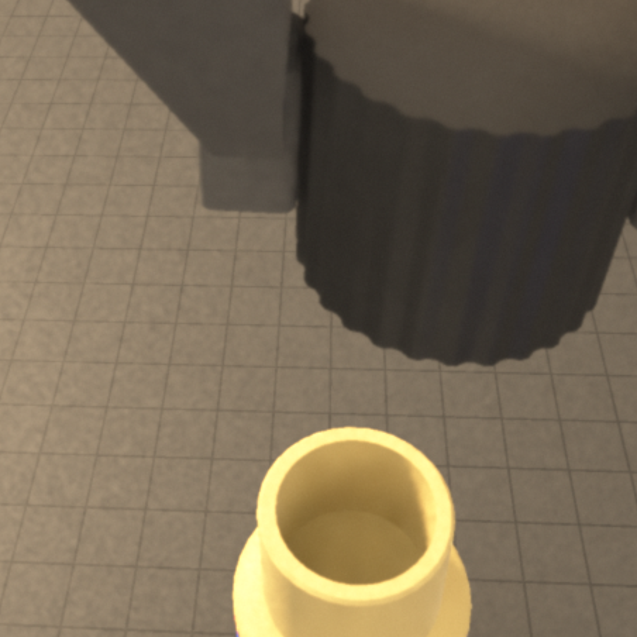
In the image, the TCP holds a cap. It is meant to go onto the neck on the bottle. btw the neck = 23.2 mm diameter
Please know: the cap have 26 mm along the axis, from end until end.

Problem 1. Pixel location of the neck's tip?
[355, 508]
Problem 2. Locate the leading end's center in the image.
[446, 245]
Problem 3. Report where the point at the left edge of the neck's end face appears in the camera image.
[262, 495]
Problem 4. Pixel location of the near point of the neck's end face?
[345, 598]
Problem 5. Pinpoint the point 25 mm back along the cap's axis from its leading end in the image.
[487, 26]
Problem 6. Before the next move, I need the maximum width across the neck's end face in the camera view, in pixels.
190 px
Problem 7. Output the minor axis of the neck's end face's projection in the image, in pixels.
169 px
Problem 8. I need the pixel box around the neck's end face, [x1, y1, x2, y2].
[261, 428, 450, 599]
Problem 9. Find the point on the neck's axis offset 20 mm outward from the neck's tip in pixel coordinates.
[360, 406]
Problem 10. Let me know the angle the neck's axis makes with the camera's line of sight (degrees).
30.4°
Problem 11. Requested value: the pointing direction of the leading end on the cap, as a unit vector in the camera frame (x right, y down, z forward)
[-0.01, 0.73, 0.69]
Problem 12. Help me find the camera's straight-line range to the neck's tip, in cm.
12.3 cm
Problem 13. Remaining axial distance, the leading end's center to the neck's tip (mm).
36.5 mm
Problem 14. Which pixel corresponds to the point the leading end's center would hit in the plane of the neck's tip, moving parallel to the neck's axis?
[420, 456]
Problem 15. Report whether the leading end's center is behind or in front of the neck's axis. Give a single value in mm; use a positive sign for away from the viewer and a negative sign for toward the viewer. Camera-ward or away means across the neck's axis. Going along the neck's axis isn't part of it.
+8.2
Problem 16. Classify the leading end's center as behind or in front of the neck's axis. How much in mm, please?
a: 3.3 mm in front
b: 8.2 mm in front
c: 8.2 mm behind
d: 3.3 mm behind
c
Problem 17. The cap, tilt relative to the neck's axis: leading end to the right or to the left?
Left
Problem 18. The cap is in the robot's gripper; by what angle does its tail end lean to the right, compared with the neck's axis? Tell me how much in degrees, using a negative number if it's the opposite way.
+2.4
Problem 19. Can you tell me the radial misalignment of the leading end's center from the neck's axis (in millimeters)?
10.9 mm
